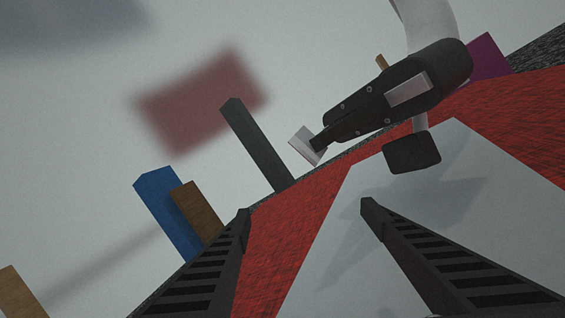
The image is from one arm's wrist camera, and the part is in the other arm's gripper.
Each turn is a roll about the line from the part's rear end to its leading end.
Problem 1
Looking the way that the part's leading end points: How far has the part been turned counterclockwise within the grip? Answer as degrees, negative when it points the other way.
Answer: -8.0
